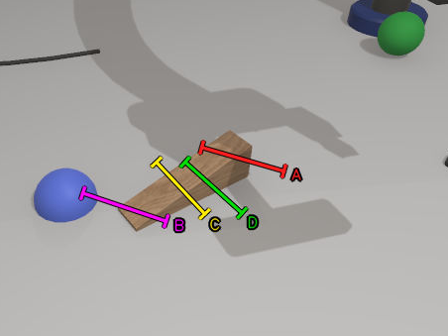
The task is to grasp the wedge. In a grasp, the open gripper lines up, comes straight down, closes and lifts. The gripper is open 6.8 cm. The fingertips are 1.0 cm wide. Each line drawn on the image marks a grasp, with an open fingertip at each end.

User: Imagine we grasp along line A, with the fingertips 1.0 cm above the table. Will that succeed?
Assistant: No.
